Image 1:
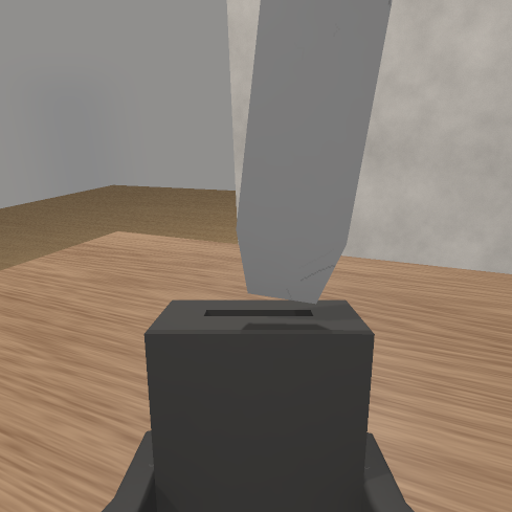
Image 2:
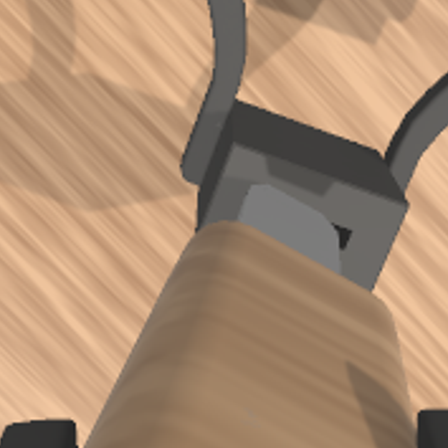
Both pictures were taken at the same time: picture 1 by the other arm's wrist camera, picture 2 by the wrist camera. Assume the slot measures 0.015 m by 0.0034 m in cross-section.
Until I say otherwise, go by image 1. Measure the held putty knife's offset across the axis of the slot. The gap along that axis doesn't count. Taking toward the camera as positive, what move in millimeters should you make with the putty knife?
-3.6 mm

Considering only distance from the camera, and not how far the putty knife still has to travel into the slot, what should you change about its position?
Move it farther from the camera

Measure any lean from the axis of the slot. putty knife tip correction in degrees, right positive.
7

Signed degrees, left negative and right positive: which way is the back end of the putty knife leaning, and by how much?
+7°

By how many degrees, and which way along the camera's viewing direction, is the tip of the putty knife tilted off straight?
2° away from the camera

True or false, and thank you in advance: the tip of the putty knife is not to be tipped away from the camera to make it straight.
True

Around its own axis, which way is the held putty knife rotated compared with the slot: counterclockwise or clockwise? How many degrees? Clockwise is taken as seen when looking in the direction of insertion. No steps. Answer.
8° clockwise

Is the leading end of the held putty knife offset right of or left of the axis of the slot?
Right

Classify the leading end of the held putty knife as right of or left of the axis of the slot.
Right
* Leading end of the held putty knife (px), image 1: [281, 297]
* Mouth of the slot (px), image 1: [258, 313]
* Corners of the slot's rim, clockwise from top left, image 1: [206, 309], [310, 309], [313, 316], [203, 316]
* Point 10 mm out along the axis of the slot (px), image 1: [258, 241]
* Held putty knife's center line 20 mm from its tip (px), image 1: [306, 132]
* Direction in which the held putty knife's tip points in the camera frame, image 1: [-0.11, 0.94, 0.31]
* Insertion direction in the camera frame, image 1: [0.01, 0.96, 0.26]
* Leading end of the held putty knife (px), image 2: [293, 201]
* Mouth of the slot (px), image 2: [301, 224]
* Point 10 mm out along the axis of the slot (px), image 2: [307, 247]
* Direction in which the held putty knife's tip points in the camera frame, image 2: [0.11, -0.16, 0.98]
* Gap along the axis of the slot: 3.1 mm
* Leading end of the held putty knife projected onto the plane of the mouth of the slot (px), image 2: [291, 195]
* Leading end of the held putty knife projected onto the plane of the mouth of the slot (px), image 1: [281, 320]

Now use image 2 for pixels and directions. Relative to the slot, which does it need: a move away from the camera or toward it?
away

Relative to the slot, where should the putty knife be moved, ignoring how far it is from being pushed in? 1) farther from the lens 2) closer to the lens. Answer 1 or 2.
1
